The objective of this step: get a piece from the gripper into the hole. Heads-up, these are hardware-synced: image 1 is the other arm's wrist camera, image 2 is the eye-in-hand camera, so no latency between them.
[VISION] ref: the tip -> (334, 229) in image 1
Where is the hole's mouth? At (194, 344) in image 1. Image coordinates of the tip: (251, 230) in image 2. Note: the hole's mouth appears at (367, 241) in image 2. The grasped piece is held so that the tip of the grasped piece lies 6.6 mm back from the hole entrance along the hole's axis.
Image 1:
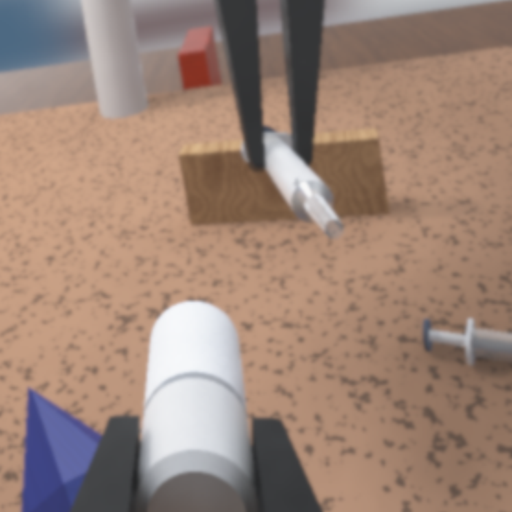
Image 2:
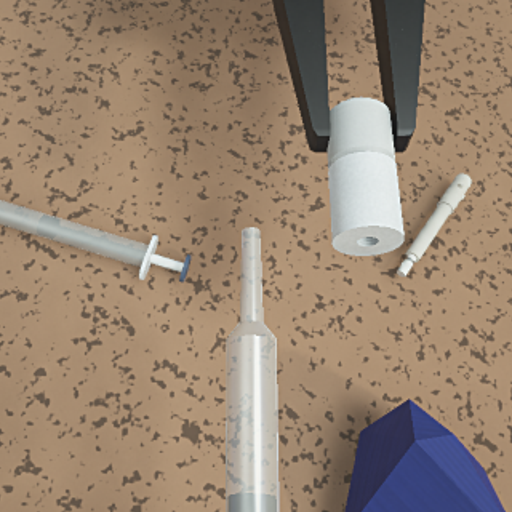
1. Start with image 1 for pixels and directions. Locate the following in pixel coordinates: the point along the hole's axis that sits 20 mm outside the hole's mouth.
(194, 286)
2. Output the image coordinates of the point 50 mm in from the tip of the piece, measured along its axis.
(291, 175)
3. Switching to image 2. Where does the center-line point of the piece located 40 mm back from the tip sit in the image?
(251, 446)
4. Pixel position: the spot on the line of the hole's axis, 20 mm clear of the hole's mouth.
(375, 326)
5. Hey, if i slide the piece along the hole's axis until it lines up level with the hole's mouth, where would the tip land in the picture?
(251, 201)
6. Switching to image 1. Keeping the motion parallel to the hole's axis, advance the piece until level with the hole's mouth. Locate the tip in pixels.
(342, 245)
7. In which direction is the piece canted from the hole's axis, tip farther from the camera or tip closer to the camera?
Closer
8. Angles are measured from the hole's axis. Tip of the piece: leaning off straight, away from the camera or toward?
Toward
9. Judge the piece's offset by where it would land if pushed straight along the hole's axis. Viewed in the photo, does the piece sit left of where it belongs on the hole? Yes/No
No
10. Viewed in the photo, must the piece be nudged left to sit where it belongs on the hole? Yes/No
Yes
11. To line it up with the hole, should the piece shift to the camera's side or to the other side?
the other side
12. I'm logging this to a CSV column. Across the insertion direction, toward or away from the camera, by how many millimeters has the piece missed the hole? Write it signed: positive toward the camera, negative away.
13
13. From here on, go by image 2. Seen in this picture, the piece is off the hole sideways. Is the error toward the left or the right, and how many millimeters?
Toward the left, 24 mm
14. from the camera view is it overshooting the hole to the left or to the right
to the left
